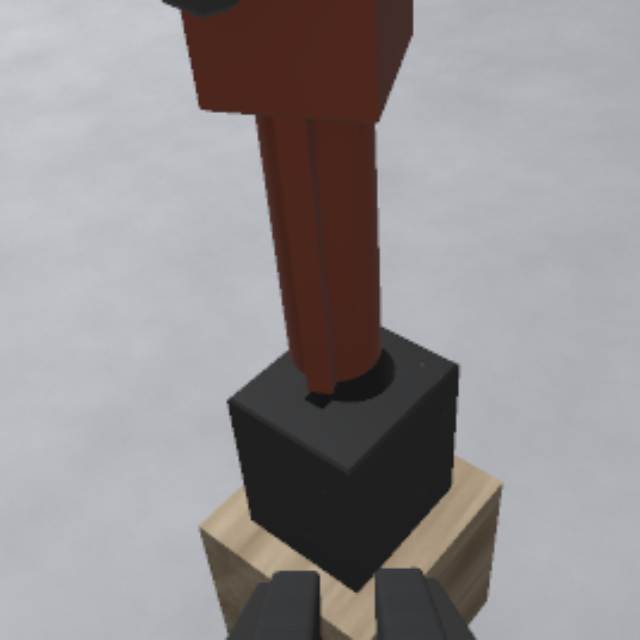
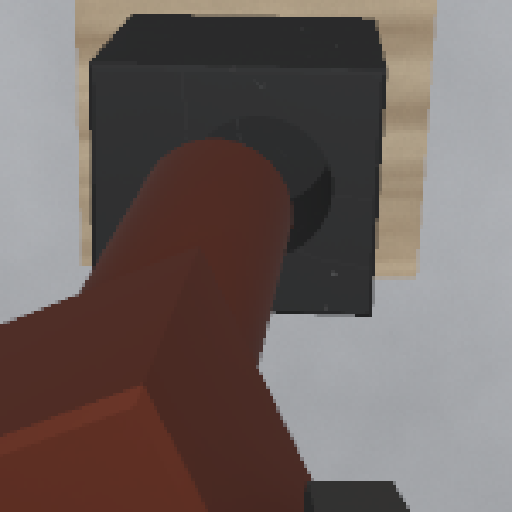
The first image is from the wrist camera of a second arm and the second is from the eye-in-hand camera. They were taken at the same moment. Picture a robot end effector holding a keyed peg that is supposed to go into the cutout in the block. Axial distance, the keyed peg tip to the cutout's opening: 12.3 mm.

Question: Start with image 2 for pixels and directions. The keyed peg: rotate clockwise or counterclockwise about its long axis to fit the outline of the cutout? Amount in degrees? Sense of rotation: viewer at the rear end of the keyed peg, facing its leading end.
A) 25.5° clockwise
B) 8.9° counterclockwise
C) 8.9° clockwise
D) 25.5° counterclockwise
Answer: A

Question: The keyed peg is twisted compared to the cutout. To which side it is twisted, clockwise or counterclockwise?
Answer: Counterclockwise

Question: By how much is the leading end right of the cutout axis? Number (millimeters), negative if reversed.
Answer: -5.5

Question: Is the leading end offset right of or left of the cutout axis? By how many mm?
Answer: Left, 5.5 mm

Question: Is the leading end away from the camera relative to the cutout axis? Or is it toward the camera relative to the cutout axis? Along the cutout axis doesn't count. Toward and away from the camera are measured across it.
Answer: Away

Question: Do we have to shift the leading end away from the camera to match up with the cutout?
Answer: No

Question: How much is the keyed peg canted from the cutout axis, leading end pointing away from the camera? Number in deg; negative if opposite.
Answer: -2.1

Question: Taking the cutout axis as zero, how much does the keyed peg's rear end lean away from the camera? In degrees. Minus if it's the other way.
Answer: 2.1
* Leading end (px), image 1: [335, 347]
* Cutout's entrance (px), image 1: [351, 370]
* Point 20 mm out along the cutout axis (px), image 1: [347, 309]
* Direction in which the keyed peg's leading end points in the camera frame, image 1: [0.06, 0.69, 0.72]
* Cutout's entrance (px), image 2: [258, 188]
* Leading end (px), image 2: [215, 213]
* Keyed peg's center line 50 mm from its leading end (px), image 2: [158, 354]
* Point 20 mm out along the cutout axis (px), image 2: [251, 227]
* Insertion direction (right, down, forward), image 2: [0.11, -0.35, 0.93]
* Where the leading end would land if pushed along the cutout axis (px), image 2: [221, 190]
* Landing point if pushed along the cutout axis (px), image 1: [338, 383]
